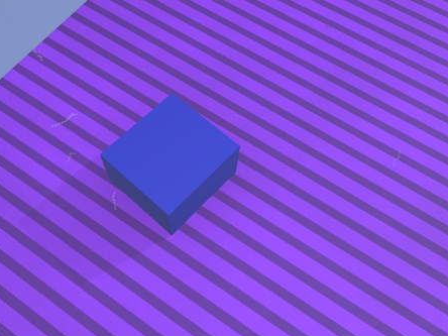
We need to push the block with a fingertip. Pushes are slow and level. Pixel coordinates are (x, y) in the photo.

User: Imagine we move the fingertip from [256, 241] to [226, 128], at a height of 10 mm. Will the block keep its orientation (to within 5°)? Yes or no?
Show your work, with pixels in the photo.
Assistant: In the photo, it goes mostly up.
The center of mass is at [171, 163].
The push's line passes right of the center of mass.
Pushing up, right of the center of mass, turns it counterclockwise.
Answer: No
